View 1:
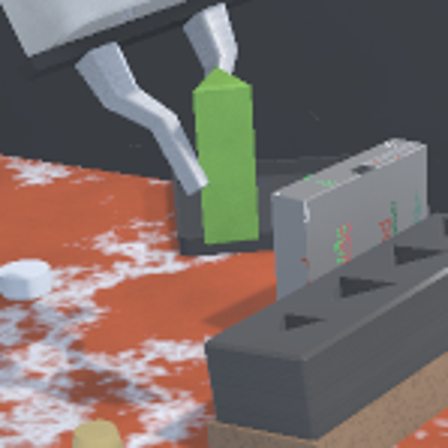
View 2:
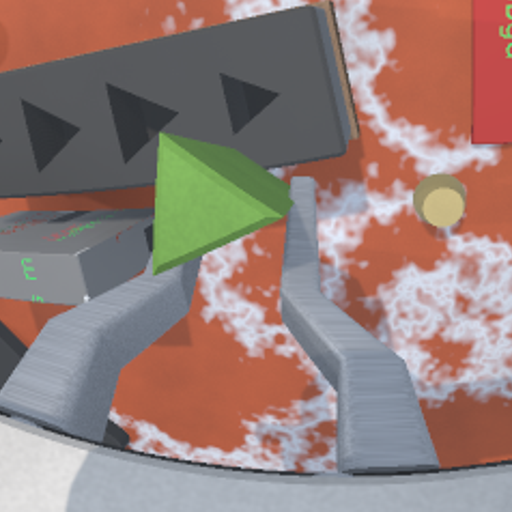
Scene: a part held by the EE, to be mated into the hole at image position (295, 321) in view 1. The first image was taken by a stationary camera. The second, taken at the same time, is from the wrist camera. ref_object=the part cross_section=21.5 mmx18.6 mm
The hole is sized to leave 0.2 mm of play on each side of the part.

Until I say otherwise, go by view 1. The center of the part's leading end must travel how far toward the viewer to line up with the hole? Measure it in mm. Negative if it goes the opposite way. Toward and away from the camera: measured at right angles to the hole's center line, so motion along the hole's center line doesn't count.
7.7
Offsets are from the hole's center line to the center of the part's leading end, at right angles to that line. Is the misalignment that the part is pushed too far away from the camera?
Yes
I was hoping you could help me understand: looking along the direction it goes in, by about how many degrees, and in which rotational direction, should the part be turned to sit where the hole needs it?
14° counterclockwise
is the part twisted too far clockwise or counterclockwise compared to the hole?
clockwise
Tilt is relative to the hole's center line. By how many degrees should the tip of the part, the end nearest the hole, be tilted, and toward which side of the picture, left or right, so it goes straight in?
5° to the right
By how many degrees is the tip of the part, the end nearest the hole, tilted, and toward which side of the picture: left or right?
5° to the left
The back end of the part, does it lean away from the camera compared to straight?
No
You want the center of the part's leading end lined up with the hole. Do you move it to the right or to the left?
right
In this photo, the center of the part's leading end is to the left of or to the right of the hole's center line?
left
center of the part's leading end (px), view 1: (230, 235)
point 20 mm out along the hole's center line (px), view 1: (288, 275)
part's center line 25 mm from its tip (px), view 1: (226, 180)
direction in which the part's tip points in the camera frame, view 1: [0.00, 0.78, 0.62]
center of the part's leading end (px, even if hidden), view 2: (255, 189)
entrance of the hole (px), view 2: (244, 101)
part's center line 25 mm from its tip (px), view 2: (241, 194)
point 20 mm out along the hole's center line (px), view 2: (227, 110)
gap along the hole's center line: 37.6 mm
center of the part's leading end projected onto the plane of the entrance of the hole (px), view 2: (280, 155)
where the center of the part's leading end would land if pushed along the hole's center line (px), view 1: (244, 323)
